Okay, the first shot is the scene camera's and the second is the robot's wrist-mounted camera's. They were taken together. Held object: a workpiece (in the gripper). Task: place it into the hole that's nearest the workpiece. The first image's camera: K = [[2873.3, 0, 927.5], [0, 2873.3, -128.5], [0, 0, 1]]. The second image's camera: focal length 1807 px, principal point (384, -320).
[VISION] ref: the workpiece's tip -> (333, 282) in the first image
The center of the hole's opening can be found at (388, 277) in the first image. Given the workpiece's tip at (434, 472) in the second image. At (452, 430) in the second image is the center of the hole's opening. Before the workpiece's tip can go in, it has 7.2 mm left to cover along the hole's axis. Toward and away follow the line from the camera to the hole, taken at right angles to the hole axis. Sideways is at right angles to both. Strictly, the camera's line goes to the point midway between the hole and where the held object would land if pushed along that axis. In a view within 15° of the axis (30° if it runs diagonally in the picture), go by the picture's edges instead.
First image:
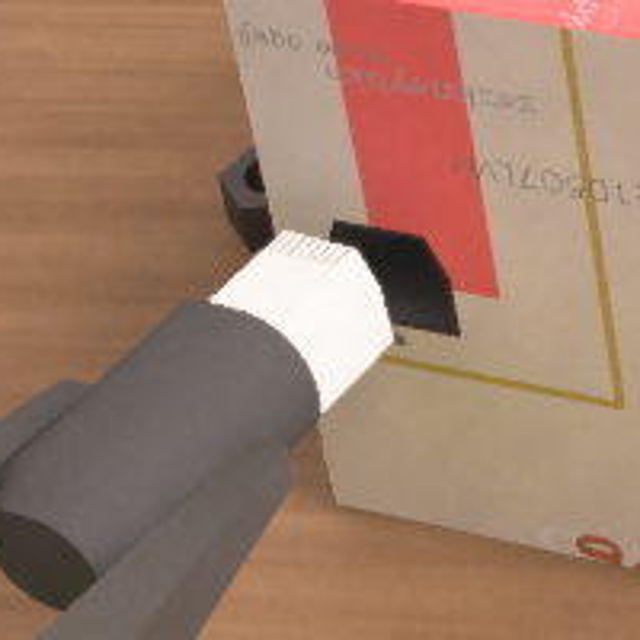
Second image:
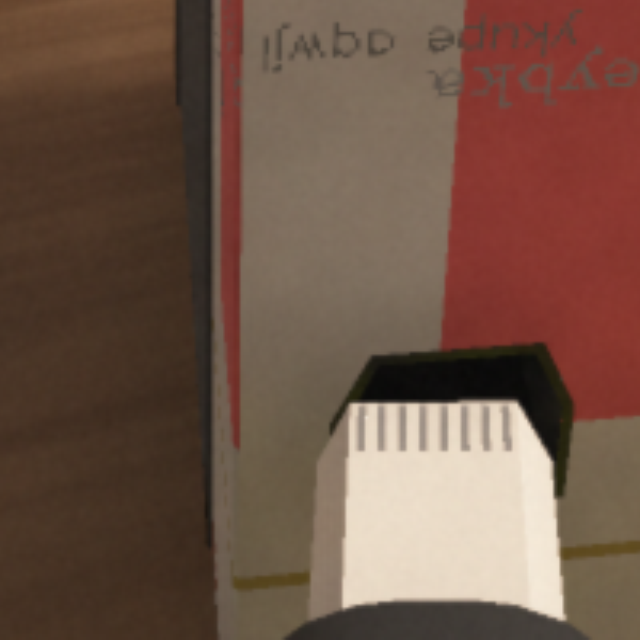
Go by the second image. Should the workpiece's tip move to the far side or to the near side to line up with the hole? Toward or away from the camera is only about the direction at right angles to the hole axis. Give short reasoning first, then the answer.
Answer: The second image: tip at (434, 472), hole at (452, 430)
The first image: tip at (333, 282), hole at (388, 277)
Let g be the gap along the axis, d the offset away from the second image's camera, and s the offset to the right in the second image
s ≈ -1.7 mm
In the second image it looks 2.2 mm out along the axis: 0.76 g + 0.65 d + 0.01 s = 2.2
In the first image it looks -4.8 mm across the axis (right is positive): 0.73 d + 0.68 s = -4.8
Solving: g = 7.2 mm, d = -5.0 mm
=> Far side
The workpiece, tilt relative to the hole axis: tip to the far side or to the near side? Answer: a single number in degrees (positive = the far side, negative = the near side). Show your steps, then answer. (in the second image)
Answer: If it were straight, the workpiece would be seen about 50° from end-on
It's seen about 49° from end-on
Its rear end leans 50 - 49 = 1° to the near side, so its tip points to the far side
=> +1
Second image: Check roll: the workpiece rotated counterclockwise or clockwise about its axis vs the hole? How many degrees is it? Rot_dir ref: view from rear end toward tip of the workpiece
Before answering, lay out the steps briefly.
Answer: Across its tip, its midline runs from (318, 472) to (550, 472)
Matched to the hole, that would run from (318, 467) to (550, 477)
So it's rolled about 4° counterclockwise
=> Counterclockwise, 4°
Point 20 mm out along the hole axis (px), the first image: (306, 387)
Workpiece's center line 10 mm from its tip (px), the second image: (436, 612)
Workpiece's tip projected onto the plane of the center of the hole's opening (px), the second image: (416, 384)
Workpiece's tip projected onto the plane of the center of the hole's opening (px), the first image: (362, 243)
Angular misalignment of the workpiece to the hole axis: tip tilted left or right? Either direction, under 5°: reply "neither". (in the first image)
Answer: Right
